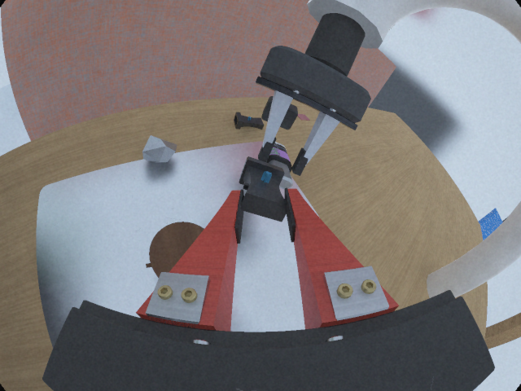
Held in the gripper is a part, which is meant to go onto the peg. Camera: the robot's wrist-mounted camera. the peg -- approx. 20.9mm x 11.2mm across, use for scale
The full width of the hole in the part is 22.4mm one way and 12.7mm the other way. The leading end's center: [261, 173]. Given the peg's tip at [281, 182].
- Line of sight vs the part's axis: 21.7°
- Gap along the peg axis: 3.2 mm
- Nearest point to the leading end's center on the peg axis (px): [281, 184]
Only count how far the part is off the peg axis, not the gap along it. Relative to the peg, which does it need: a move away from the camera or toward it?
away
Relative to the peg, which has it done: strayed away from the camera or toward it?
toward
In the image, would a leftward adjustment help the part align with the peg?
No
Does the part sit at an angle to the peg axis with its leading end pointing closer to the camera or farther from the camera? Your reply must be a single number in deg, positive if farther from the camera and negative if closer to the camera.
2.9
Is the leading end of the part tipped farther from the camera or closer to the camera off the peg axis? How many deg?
Farther, 2.9°
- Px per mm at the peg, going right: 1.2
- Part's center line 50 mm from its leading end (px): [264, 206]
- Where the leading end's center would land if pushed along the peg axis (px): [261, 171]
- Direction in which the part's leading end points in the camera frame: [-0.03, -0.47, 0.88]
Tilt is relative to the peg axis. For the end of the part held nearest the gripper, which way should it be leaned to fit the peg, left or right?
left
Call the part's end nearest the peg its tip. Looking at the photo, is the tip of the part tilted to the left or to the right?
To the left.
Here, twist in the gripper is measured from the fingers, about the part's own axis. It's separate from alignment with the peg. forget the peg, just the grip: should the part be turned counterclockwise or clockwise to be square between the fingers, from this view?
counterclockwise
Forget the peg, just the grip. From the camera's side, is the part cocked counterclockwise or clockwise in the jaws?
clockwise
